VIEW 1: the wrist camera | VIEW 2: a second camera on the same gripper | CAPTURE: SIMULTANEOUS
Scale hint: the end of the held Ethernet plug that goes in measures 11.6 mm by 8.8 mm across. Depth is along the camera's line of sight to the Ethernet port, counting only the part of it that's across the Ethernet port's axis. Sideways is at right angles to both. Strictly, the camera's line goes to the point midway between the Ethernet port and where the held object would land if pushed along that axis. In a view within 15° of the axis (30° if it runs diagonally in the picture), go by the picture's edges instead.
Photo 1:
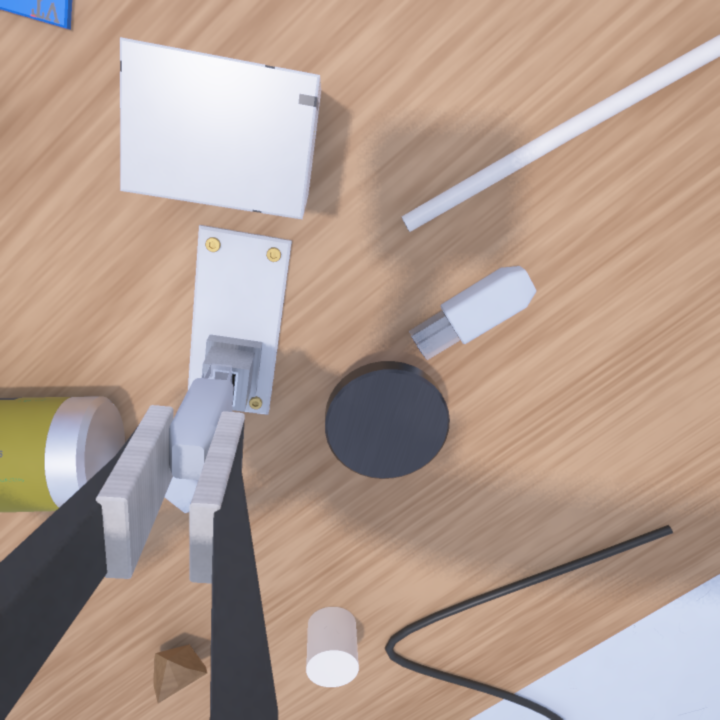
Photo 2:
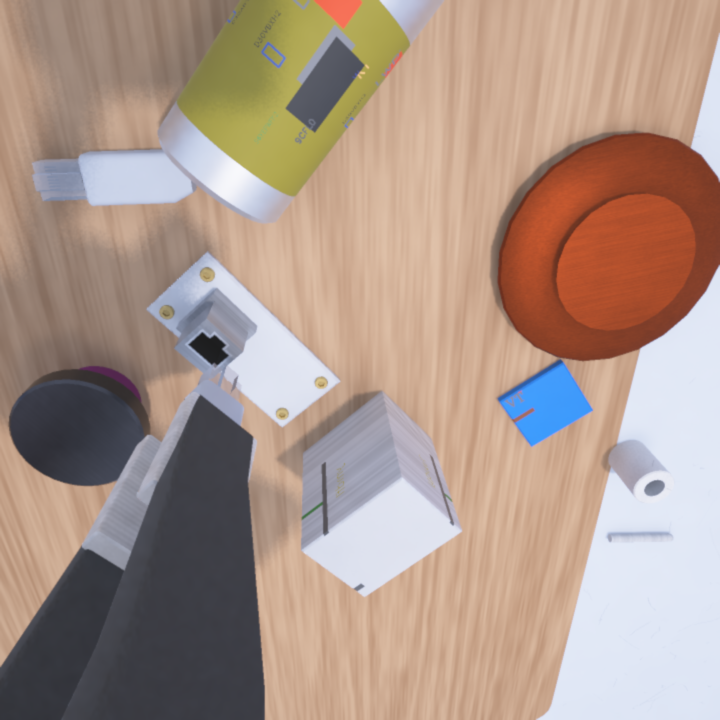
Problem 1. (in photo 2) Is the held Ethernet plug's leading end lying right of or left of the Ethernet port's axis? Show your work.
Tip at (221, 380), Ethernet port at (208, 350)
Gap along the axis ≈ 10.2 mm
Pushed straight in, it lands at (226, 365)
Its miss has a component of 21.3 px right
Scale that way ≈ 3.04 px/mm
Offset = 21.3 / 3.04 = 7.0 mm
So: right

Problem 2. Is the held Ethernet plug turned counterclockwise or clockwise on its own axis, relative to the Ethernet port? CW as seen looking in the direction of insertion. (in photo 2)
counterclockwise

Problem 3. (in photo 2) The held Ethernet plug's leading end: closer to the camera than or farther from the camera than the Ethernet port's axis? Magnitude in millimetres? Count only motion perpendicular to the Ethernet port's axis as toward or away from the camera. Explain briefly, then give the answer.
Photo 2: tip at (221, 380), Ethernet port at (208, 350)
Photo 1: tip at (221, 380), Ethernet port at (224, 388)
Let g be the gap along the axis, d the offset away from photo 2's camera, and s the offset to the right in photo 2
s ≈ 7.0 mm
In photo 2 it looks 7.8 mm out along the axis: 0.47 g + 0.88 d - 0.03 s = 7.8
In photo 1 it looks -2.1 mm out along the axis: 0.47 g - 0.57 d - 0.67 s = -2.1
Solving: g = 10.0 mm, d = 3.7 mm
So: farther, 3.7 mm

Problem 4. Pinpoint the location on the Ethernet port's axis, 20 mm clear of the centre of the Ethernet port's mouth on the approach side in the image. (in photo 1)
(213, 416)

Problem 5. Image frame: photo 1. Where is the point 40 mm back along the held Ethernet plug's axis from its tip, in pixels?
(194, 446)

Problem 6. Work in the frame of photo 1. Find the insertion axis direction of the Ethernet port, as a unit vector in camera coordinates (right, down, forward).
[-0.06, -0.39, 0.92]

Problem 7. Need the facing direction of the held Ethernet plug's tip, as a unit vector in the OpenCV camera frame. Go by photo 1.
[-0.06, -0.39, 0.92]

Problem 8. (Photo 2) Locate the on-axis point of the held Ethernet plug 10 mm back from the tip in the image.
(216, 395)

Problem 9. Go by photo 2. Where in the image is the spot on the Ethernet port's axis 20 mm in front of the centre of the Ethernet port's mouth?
(197, 378)

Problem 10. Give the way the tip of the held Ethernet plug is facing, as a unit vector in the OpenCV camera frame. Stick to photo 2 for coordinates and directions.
[-0.08, -0.45, 0.89]

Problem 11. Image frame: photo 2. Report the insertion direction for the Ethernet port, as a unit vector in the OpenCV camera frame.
[-0.08, -0.45, 0.89]

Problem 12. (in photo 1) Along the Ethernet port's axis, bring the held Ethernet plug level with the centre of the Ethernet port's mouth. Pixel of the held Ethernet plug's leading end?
(226, 367)
